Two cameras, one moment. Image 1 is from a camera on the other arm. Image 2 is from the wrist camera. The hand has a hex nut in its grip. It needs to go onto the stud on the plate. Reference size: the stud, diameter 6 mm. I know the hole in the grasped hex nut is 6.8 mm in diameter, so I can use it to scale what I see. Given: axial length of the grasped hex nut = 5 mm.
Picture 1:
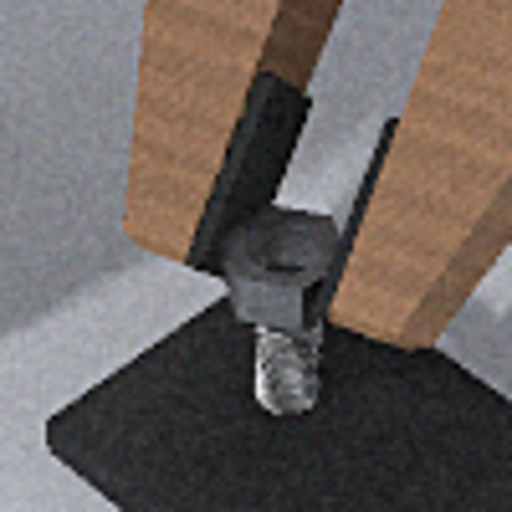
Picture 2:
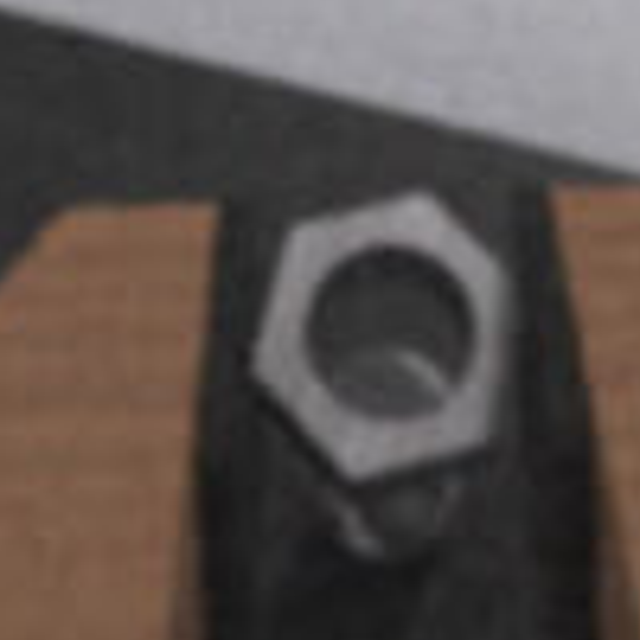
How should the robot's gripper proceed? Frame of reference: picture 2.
Tilt the hex nut's tail end 2.6° away from the viewer, pivoting on its lower end. Shift the hex nut 1 mm toward the viewer. Then slide it straight on.
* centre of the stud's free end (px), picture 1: (288, 313)
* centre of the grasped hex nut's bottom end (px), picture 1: (285, 290)
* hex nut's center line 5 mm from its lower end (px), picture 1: (285, 247)
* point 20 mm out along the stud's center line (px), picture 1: (292, 146)
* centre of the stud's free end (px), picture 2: (389, 419)
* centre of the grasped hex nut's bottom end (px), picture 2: (387, 368)
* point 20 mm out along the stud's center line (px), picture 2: (387, 240)
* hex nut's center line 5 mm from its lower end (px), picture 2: (390, 331)
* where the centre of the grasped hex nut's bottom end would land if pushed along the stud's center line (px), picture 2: (387, 398)
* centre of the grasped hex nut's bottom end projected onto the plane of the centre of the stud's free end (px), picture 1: (284, 320)
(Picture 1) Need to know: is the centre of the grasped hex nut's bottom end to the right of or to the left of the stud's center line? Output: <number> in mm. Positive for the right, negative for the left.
0
